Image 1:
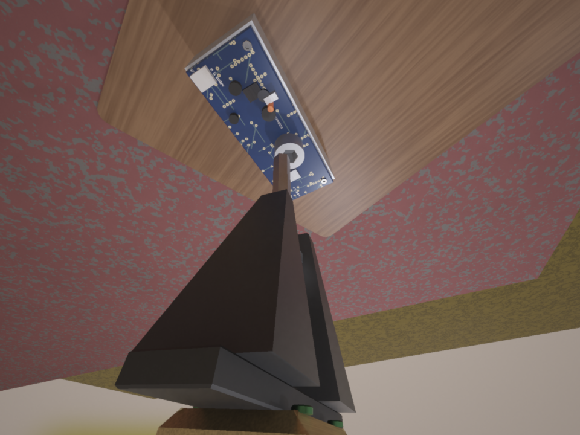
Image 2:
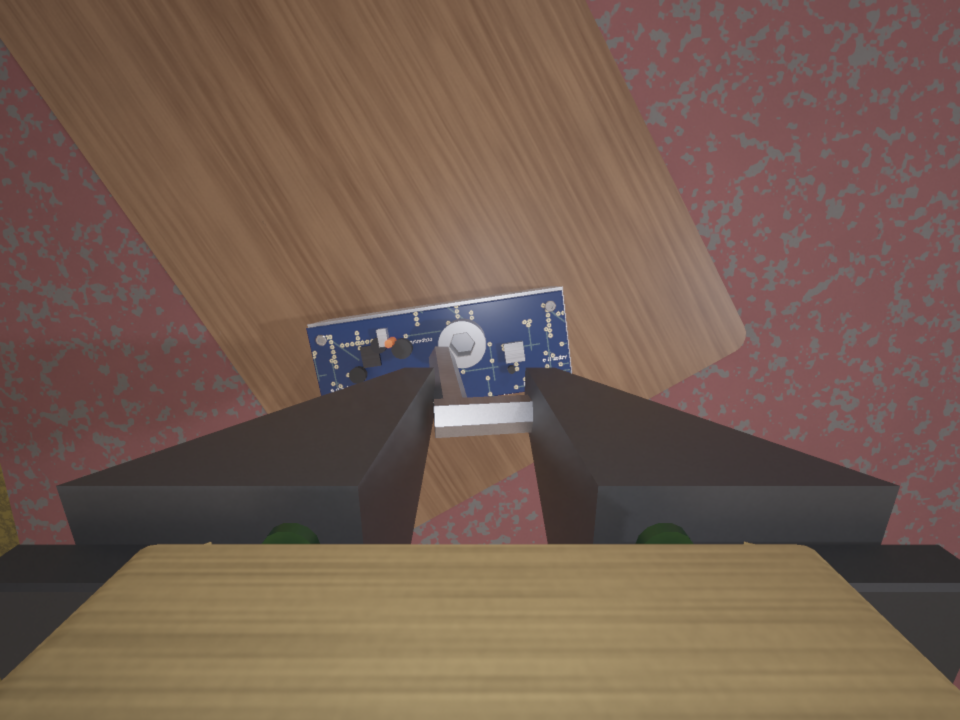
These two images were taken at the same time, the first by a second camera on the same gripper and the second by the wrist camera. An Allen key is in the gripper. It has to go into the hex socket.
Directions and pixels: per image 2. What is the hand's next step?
Tilt the Allen key's tail end 8.4° to the left and 5.5° toward the top of the picture, pivoting on its leading end. Turn it 8.4° anticlockwise, as seen from its tail end. Shift the Allen key 6.7 mm to the right and 2.6 mm toward the top of the picture. Then push it straight in.
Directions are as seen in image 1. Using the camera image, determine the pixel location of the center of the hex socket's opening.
[289, 156]
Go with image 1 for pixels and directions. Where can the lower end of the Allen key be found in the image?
[281, 158]
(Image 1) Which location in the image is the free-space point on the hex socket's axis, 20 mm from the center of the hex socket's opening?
[291, 177]
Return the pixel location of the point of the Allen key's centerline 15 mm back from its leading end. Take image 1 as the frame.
[281, 178]
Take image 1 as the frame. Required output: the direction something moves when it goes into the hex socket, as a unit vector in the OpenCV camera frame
[-0.06, -0.71, 0.71]
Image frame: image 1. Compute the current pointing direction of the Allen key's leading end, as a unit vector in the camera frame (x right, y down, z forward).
[-0.02, -0.82, 0.58]
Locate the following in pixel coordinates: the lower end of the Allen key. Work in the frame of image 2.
[441, 356]
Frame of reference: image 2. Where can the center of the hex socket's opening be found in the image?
[462, 345]
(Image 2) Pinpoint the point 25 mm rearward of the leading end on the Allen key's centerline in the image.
[446, 380]
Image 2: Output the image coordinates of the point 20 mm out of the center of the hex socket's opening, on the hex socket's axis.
[459, 354]
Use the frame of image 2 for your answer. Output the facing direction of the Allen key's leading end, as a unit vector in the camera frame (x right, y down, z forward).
[-0.14, -0.27, 0.95]
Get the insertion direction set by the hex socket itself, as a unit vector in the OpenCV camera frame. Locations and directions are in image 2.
[0.00, -0.18, 0.98]
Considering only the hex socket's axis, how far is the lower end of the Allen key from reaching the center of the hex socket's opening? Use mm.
10.1 mm
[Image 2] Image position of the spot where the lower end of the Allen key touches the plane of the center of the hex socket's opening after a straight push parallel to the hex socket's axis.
[444, 352]
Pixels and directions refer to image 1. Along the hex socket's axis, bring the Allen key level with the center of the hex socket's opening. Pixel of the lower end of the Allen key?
[281, 148]
